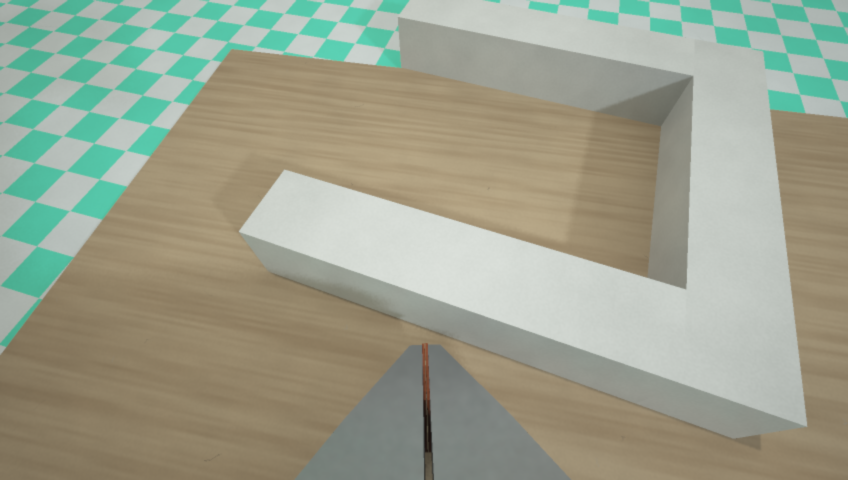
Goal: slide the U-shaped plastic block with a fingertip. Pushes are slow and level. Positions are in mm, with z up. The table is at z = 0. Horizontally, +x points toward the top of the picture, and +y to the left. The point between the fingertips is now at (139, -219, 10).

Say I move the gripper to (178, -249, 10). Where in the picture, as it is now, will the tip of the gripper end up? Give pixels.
(504, 259)

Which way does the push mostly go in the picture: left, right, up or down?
up

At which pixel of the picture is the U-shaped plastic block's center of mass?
(574, 163)

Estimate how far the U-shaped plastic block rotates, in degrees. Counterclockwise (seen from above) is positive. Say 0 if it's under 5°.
0

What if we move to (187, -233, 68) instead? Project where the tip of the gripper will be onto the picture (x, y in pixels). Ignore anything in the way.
(477, 124)
